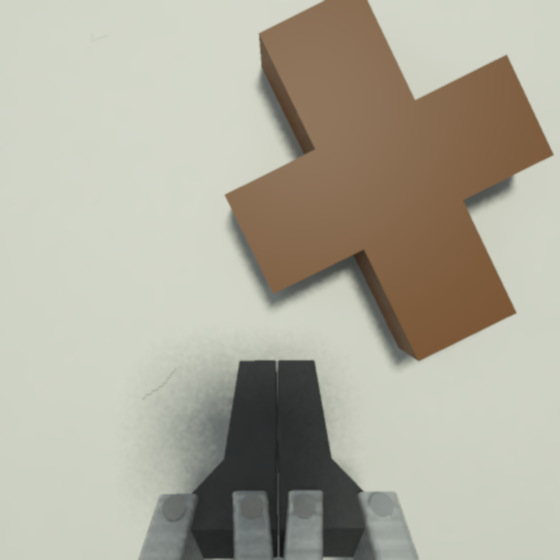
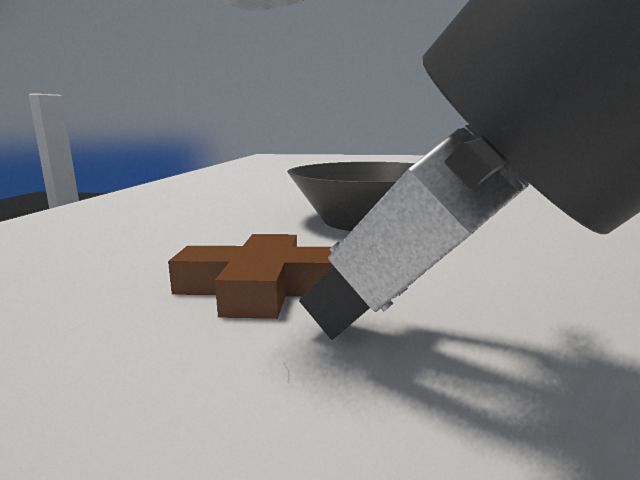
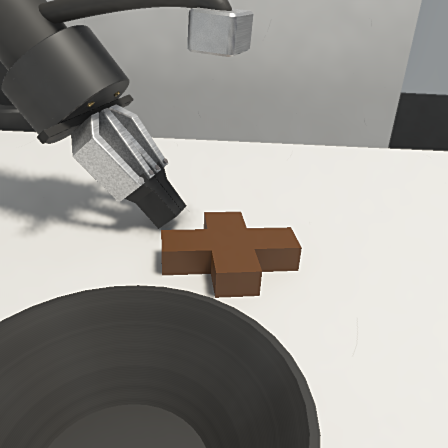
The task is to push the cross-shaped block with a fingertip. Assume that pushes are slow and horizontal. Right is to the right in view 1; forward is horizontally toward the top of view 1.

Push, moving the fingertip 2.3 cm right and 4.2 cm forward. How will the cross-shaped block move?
It slides along with almost no turn.

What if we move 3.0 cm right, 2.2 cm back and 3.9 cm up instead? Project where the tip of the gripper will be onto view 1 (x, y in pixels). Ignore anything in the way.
(439, 550)

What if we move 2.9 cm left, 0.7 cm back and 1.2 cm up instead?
(160, 423)
